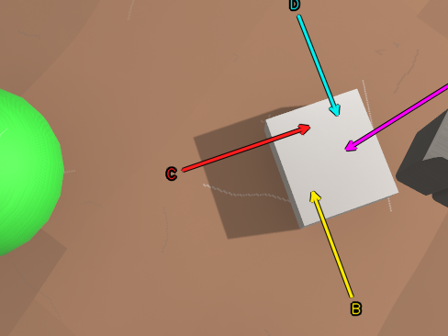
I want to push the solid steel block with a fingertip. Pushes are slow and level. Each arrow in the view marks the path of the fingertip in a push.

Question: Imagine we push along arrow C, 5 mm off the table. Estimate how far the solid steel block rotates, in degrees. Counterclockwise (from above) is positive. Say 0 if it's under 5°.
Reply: -35
